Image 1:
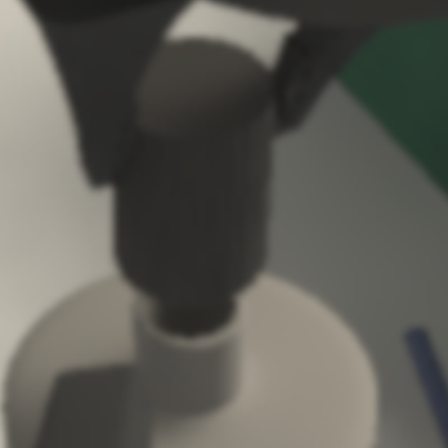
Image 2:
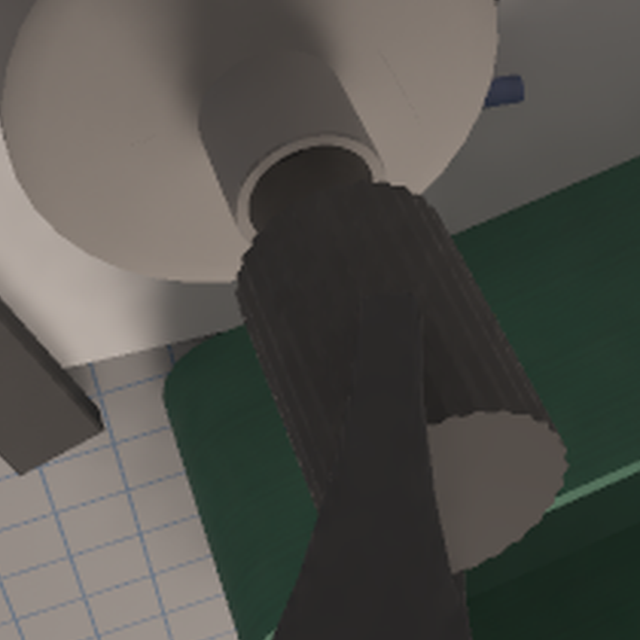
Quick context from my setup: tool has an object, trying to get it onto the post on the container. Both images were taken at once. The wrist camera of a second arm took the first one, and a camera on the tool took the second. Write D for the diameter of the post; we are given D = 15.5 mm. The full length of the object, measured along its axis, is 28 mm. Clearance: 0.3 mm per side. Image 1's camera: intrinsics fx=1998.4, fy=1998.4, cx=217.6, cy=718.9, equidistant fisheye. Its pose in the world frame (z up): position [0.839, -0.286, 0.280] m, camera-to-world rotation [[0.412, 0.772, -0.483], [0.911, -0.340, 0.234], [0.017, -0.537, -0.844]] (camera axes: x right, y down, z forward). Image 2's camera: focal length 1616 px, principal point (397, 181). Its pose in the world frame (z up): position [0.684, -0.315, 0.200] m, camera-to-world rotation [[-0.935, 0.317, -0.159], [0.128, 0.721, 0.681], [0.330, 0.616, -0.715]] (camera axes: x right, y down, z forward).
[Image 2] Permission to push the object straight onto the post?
Yes. It's lined up and straight, so slide it straight on.
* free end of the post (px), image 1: (189, 305)
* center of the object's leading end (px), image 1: (190, 252)
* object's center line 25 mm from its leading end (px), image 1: (192, 106)
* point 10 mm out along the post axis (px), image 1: (190, 252)
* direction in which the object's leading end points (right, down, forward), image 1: [-0.02, 0.54, 0.84]
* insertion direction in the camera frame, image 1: [-0.02, 0.54, 0.84]
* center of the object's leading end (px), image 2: (341, 266)
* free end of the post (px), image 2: (311, 197)
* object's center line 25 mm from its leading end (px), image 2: (436, 469)
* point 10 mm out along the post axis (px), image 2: (343, 265)
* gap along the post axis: 10.2 mm
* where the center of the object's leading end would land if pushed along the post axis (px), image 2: (309, 197)
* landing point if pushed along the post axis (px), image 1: (189, 306)
